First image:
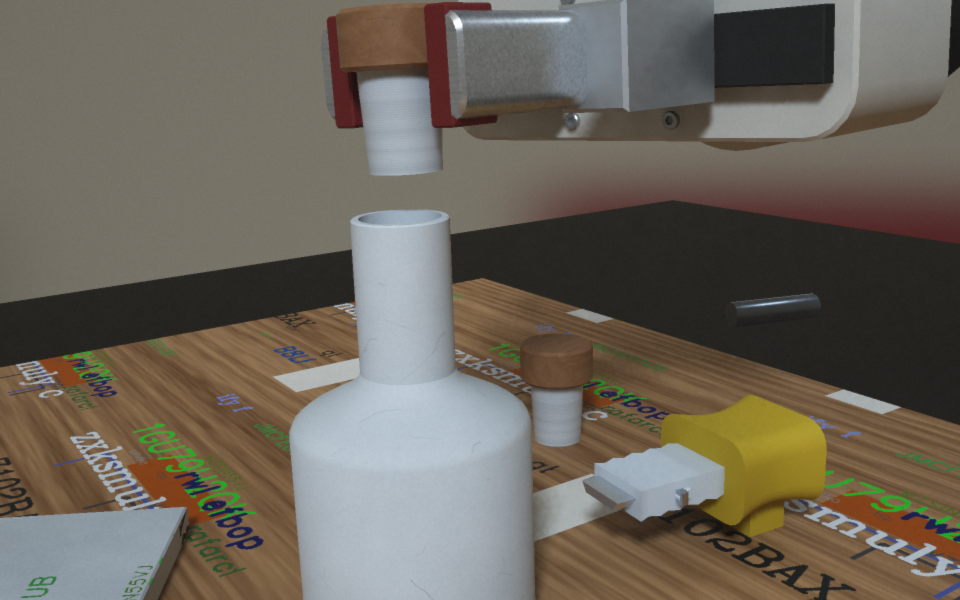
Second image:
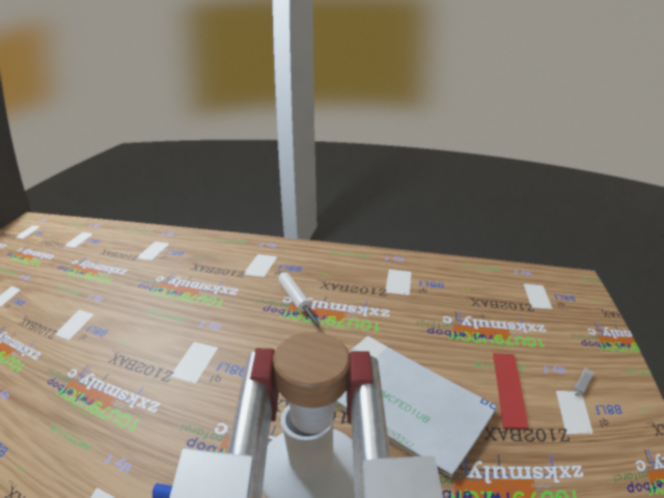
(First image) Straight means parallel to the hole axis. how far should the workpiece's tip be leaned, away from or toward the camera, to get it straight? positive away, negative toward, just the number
+2°
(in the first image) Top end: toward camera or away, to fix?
toward
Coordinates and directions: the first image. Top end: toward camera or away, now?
away
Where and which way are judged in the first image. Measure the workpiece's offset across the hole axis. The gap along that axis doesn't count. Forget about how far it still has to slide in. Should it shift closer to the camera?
Yes
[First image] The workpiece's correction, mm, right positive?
-2 mm
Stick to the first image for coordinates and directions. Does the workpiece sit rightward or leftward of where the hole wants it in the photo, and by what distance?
Rightward, 2 mm
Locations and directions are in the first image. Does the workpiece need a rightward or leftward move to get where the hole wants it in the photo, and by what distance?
Leftward, 2 mm
